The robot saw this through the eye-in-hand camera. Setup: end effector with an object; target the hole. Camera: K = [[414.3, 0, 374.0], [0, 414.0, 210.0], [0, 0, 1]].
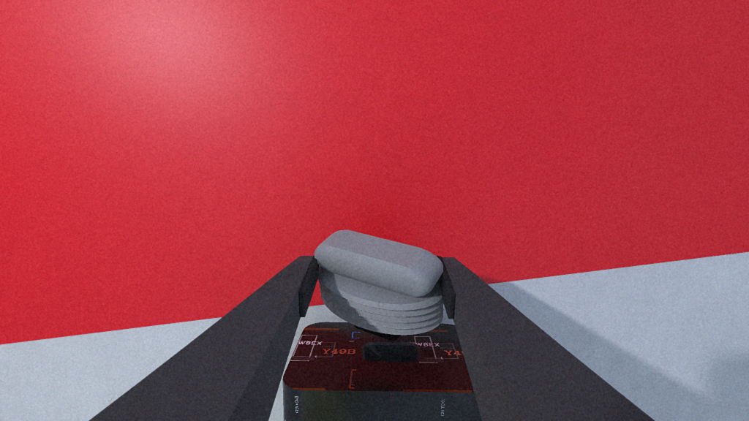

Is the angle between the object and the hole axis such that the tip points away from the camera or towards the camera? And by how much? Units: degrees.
Away, 22 deg
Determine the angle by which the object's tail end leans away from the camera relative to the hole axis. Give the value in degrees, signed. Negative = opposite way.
-22
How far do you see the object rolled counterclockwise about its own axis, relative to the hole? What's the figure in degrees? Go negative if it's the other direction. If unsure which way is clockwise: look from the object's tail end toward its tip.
-29
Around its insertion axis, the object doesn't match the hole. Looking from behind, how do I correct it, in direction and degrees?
Counter-clockwise by 29°
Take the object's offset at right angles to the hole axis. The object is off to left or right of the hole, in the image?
Left
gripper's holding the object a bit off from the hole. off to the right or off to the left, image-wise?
to the left
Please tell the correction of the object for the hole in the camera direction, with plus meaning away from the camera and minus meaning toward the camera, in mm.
+5 mm
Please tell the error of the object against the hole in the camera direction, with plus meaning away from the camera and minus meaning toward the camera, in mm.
-5 mm
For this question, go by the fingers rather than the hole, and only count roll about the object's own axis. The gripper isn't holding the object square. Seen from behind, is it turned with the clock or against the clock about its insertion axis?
It's turned with the clock.
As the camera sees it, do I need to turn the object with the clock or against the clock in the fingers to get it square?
against
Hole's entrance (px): x=391, y=351
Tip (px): x=380, y=324
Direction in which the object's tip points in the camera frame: [0.06, 0.87, 0.48]
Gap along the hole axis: 14 mm
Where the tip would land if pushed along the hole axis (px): x=380, y=357
